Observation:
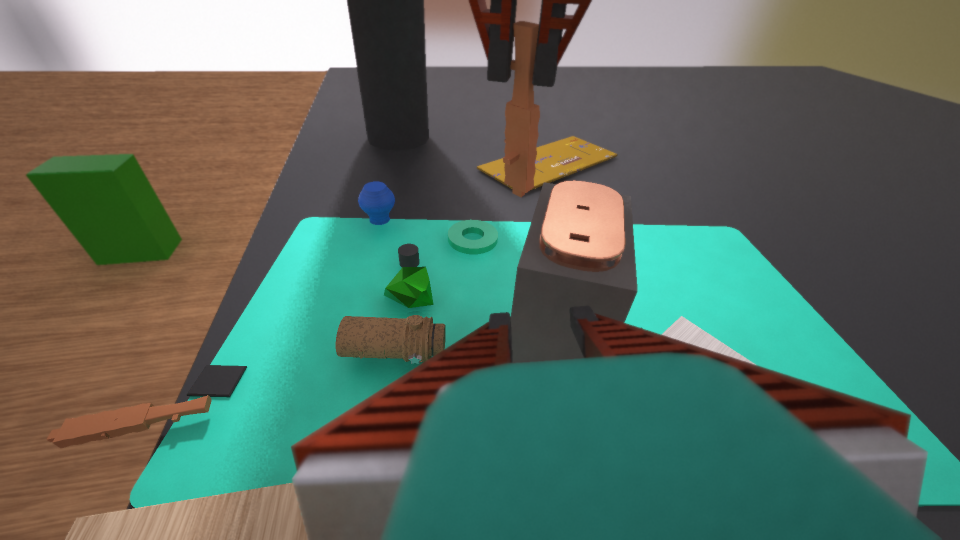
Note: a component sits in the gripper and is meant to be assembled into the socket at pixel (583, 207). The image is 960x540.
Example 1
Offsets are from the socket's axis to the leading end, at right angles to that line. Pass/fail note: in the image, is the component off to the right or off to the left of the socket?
Off to the left
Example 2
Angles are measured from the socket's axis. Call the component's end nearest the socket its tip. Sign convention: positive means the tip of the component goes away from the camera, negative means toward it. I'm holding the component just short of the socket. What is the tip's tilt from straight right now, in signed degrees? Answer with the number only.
7.9
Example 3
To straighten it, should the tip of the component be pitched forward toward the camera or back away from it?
The tip should be pitched forward toward the camera.
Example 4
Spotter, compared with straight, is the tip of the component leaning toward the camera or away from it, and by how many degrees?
Away from the camera, 7.9°
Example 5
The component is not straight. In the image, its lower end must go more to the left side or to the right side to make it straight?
left
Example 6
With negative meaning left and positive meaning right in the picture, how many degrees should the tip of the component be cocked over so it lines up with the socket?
-2.6°
